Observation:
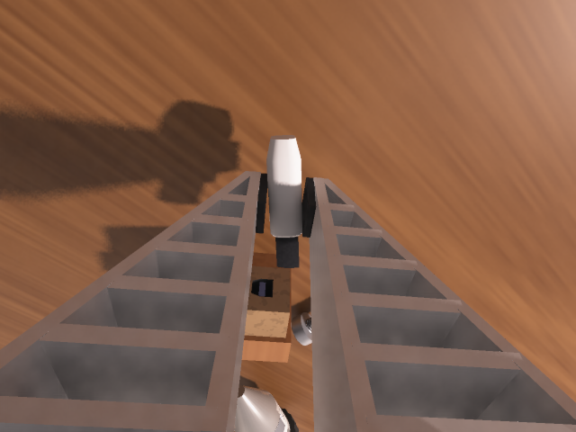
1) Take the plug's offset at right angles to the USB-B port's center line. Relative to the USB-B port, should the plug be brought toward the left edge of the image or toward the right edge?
It should be brought toward the left edge.
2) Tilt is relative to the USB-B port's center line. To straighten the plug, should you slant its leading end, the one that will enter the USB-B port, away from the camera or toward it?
away
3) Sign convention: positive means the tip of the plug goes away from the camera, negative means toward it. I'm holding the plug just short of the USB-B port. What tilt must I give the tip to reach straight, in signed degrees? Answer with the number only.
18
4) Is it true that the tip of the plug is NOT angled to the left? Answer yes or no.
yes
